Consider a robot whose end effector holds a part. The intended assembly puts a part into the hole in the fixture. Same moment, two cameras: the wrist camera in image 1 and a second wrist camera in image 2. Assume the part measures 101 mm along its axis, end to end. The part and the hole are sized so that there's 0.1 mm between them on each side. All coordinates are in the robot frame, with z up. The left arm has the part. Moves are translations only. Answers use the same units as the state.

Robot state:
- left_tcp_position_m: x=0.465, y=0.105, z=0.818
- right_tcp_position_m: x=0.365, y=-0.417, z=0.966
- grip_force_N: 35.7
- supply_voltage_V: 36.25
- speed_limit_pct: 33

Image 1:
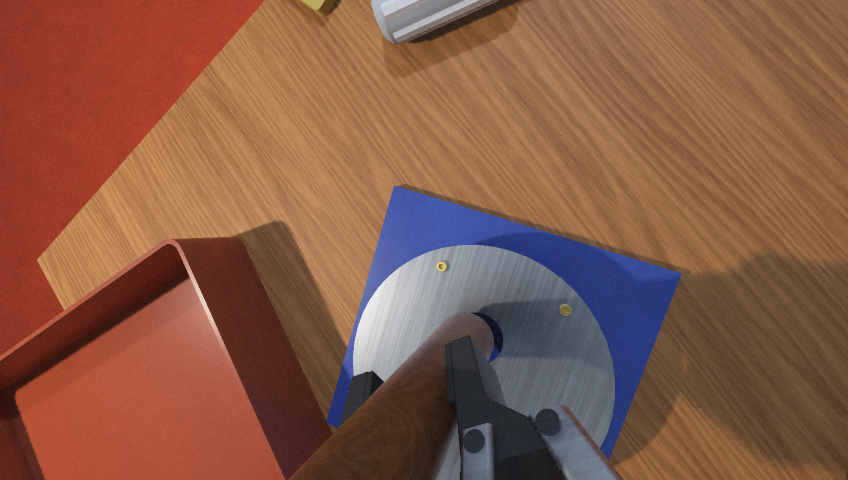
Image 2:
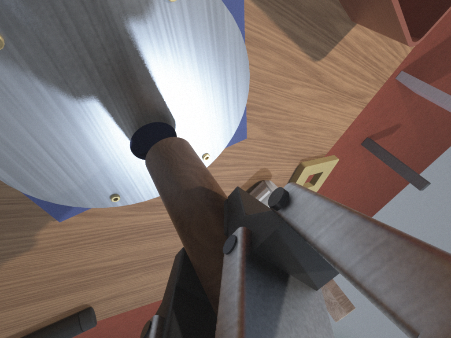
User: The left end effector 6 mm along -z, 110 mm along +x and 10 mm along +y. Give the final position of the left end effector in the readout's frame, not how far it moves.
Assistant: x=0.575, y=0.115, z=0.812
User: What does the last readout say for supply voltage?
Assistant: 36.25 V
